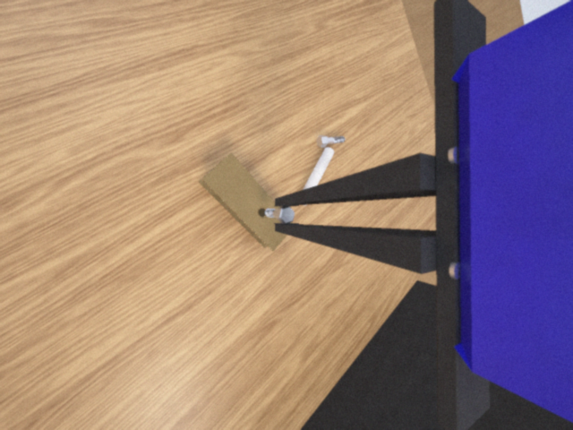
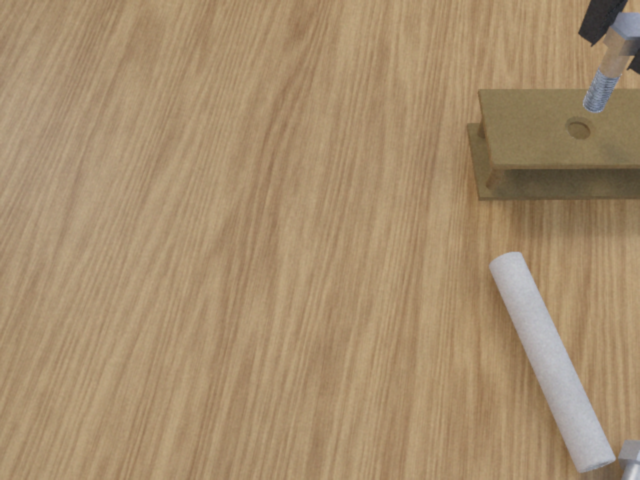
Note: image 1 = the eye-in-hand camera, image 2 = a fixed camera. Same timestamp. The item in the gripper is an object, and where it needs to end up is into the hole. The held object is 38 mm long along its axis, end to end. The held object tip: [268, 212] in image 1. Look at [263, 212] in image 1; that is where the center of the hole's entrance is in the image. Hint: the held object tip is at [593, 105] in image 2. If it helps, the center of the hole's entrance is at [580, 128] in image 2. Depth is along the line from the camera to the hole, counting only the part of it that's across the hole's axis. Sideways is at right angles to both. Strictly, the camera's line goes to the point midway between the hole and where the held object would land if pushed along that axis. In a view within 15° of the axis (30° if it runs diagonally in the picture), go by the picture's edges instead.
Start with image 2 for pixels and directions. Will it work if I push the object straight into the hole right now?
Yes. It's lined up and straight, so slide it straight in.
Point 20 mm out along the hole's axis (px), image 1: [271, 212]
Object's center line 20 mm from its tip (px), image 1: [277, 213]
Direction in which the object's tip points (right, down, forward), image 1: [-0.46, -0.06, 0.89]
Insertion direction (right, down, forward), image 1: [-0.47, -0.03, 0.88]
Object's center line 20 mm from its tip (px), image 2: [612, 65]
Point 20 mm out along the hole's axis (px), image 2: [599, 93]
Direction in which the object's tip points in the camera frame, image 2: [-0.02, 0.52, 0.85]
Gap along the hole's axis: 13.4 mm
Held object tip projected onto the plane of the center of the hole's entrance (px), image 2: [580, 128]
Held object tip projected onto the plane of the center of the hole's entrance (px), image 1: [263, 212]
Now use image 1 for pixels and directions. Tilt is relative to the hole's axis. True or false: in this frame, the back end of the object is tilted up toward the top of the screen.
False
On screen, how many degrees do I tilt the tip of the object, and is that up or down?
2°, down
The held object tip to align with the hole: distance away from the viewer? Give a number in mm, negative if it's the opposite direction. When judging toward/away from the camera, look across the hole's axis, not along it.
0.0
